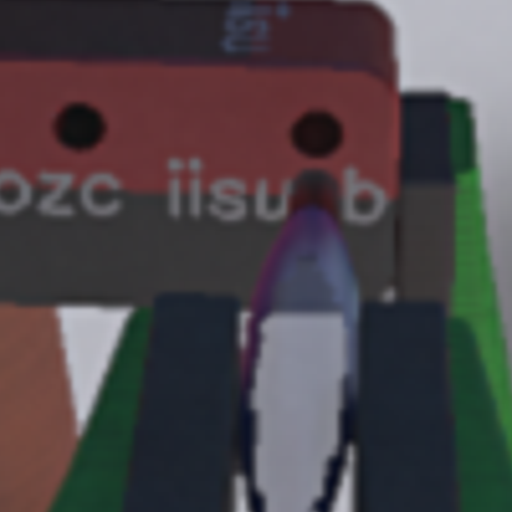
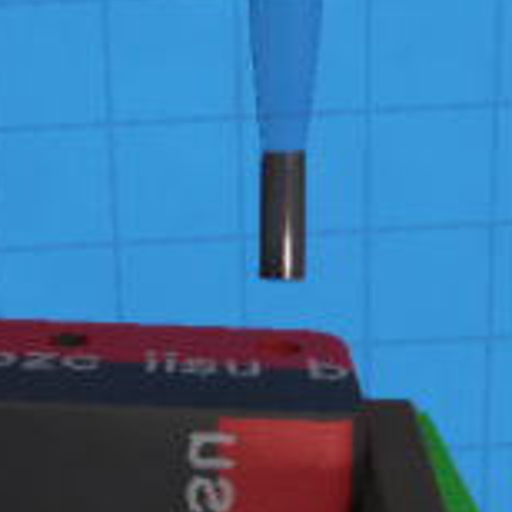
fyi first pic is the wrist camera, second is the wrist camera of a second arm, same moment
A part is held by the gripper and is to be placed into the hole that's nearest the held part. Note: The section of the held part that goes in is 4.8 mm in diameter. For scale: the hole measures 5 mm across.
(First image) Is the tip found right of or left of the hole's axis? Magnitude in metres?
0.0000 m
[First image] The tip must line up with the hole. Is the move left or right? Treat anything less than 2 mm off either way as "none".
none
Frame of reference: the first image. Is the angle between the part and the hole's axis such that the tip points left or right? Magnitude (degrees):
1° right
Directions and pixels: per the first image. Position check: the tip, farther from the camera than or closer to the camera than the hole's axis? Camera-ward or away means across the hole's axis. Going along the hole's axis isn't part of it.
farther
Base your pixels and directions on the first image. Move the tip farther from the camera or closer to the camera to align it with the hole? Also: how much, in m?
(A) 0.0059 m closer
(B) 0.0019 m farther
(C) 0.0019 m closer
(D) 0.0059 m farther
C
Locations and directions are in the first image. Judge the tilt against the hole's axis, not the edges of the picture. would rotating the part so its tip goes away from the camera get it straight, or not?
no
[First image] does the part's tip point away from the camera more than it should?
yes
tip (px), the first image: (314, 192)
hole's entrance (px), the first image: (316, 134)
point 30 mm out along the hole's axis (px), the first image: (312, 301)
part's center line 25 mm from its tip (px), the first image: (308, 275)
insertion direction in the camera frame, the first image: [0.02, -0.33, 0.94]
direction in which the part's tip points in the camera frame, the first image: [0.02, -0.11, 0.99]
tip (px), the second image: (281, 279)
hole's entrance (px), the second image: (277, 347)
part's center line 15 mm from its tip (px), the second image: (283, 133)
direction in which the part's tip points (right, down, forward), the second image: [-0.02, 1.00, -0.07]
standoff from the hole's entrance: 0.0079 m
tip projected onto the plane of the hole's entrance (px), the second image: (278, 353)
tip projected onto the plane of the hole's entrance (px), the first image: (316, 153)
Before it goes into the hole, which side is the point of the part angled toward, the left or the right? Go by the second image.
It's angled toward the right.
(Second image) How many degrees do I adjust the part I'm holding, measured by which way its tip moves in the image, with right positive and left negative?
-2°
